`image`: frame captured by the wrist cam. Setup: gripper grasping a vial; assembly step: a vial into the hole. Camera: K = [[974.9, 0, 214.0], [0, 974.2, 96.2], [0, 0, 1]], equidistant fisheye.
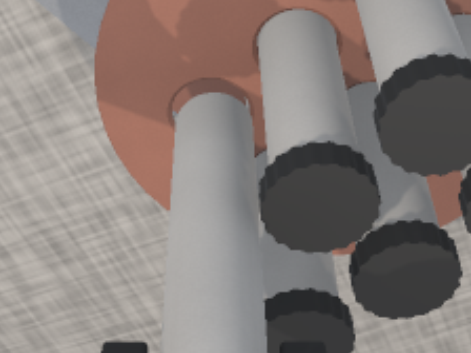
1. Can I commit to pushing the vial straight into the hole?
No. Tilt the vial's tail end 7 deg away from the viewer, pivoting on its tip. Shift the vial 1 mm to the left and 2 mm away from the viewer. Then slide it straight in.
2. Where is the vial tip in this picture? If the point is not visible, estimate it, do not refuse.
(214, 124)
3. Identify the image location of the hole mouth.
(210, 113)
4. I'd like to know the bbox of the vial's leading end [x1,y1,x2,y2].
[179, 94, 248, 153]
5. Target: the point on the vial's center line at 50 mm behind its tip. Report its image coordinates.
(214, 231)
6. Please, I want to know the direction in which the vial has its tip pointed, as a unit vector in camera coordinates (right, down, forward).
[0.00, -0.48, 0.88]
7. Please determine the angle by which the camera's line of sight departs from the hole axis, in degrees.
36 deg
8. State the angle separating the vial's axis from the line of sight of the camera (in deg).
30 deg
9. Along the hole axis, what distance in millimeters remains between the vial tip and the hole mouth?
8 mm
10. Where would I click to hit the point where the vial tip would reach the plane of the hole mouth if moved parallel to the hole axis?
(213, 107)
